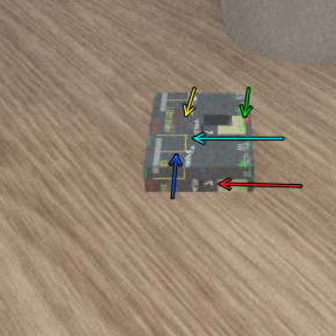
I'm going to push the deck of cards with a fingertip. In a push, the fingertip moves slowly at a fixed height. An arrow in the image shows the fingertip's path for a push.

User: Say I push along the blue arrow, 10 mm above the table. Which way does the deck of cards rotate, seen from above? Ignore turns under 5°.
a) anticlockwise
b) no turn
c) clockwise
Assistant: c
